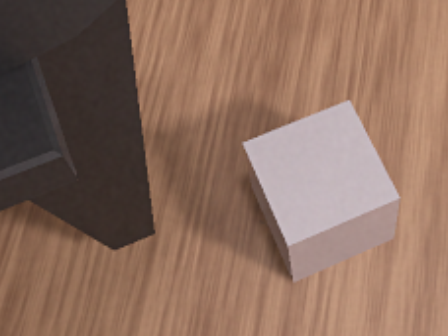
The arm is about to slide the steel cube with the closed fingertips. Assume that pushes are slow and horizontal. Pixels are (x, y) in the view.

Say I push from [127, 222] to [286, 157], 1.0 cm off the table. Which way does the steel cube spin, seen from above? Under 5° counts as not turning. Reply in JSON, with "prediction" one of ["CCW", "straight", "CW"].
{"prediction": "CW"}
